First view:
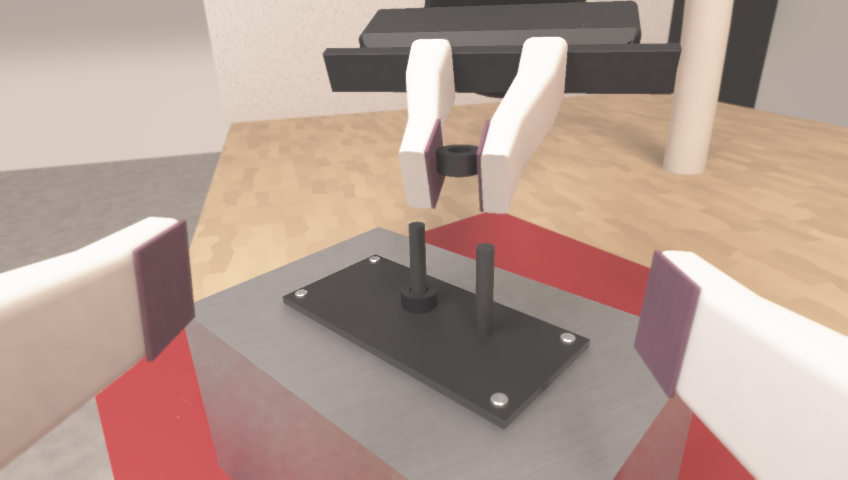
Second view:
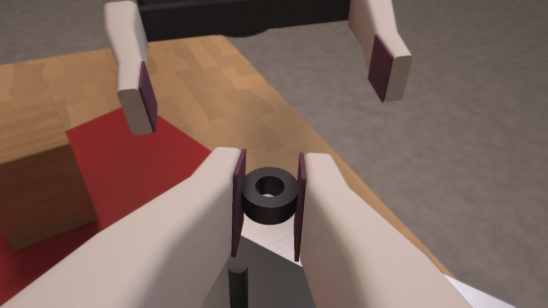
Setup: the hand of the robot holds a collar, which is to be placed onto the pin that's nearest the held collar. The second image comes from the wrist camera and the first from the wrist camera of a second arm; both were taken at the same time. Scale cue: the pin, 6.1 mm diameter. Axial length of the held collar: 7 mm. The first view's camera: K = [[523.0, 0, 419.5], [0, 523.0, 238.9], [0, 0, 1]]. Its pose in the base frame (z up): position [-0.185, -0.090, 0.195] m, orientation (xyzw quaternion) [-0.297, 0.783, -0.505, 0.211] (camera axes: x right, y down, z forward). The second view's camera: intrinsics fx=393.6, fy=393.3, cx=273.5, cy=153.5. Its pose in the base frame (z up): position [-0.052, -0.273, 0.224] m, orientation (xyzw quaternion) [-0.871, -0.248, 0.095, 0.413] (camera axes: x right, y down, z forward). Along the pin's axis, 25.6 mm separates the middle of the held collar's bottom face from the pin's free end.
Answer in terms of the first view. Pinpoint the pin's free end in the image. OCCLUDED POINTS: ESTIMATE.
x=485, y=246
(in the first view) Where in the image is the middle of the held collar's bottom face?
x=459, y=170
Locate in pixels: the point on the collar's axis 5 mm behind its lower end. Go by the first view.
x=459, y=155
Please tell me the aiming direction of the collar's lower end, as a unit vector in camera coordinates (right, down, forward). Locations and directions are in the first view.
[0.03, 0.92, 0.40]
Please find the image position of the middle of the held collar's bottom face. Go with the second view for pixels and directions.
x=269, y=204
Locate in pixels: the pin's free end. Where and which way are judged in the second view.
x=237, y=264
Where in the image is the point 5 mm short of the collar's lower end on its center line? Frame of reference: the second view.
x=269, y=190
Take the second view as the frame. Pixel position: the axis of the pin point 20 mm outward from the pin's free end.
x=236, y=219
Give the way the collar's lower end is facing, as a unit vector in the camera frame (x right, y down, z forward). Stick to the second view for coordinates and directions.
[-0.04, 0.77, 0.64]
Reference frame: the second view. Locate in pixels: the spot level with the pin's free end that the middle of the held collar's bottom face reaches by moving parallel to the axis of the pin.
x=266, y=262
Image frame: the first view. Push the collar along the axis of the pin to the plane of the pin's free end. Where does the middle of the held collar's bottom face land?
x=459, y=246
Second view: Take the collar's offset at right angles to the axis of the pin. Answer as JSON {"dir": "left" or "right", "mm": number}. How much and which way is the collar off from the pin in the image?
{"dir": "right", "mm": 8.5}
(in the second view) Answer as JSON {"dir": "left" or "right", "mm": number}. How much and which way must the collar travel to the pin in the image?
{"dir": "left", "mm": 8.5}
